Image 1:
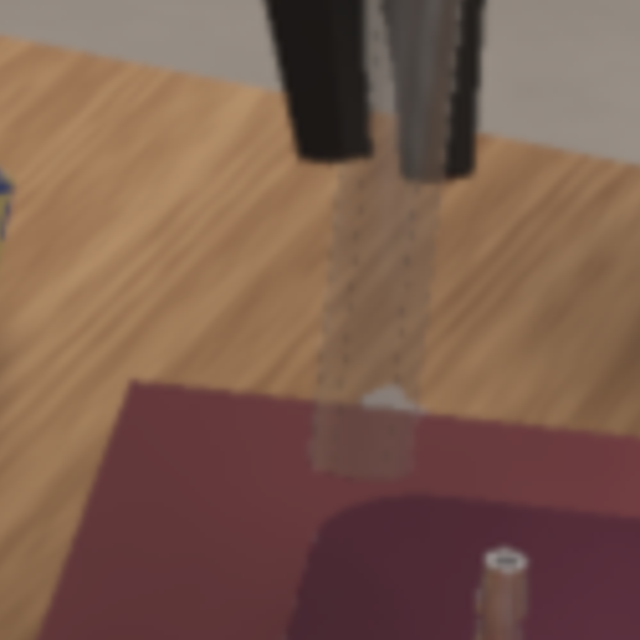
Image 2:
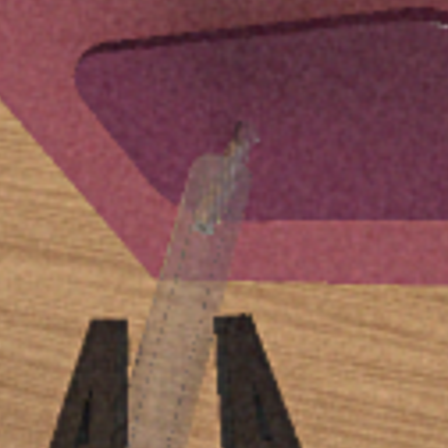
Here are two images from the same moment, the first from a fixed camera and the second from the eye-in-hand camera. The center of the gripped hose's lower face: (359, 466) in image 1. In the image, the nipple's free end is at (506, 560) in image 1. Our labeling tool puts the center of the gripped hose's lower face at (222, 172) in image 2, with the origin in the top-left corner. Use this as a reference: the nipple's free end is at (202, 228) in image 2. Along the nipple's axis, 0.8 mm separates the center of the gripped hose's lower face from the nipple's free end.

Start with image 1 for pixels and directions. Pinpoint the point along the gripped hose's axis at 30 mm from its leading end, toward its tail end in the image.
(395, 124)
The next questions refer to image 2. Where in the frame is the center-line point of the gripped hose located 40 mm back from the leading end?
(154, 423)
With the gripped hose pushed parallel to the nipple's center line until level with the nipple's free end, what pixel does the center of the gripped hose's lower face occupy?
(224, 168)
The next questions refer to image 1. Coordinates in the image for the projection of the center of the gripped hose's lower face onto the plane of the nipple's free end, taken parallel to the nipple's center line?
(359, 474)
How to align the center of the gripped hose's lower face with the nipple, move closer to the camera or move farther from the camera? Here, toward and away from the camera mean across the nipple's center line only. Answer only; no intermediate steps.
Closer
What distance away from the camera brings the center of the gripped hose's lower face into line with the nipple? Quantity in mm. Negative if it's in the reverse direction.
-13
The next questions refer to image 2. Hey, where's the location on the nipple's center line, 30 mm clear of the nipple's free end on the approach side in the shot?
(124, 399)
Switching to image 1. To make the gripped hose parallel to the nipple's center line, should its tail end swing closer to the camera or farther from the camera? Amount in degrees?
Closer, 10.3 deg
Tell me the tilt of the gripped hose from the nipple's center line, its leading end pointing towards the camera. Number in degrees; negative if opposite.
+10.3
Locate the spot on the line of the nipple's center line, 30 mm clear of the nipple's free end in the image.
(537, 233)
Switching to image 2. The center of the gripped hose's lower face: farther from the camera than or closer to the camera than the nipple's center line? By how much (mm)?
Closer, 18 mm
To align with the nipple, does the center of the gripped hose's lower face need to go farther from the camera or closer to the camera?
Farther
